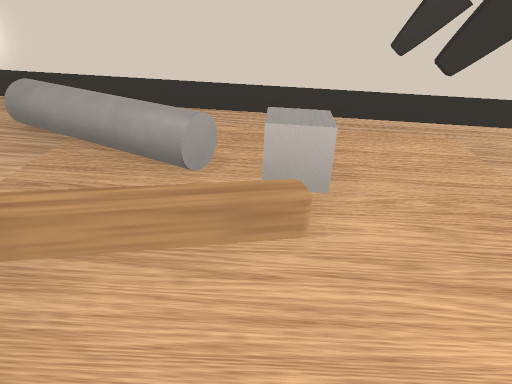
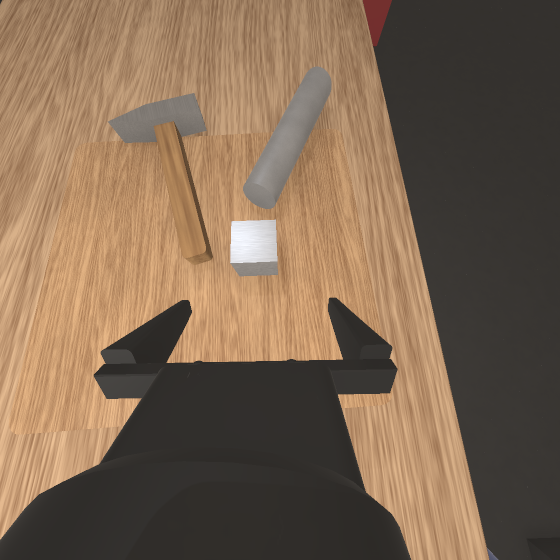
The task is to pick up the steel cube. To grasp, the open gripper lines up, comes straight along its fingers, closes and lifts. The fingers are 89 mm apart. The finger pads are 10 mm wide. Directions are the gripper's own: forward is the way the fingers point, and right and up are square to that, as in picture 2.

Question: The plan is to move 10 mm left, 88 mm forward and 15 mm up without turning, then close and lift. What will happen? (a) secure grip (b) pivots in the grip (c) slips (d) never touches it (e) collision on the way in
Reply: a

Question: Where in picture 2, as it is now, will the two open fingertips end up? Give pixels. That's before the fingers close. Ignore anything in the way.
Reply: (211, 246) and (299, 245)

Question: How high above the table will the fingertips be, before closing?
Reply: 21 mm

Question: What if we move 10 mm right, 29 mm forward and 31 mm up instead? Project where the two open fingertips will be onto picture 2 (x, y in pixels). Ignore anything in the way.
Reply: (212, 247) and (336, 245)

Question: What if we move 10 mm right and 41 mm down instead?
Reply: (215, 353) and (336, 351)
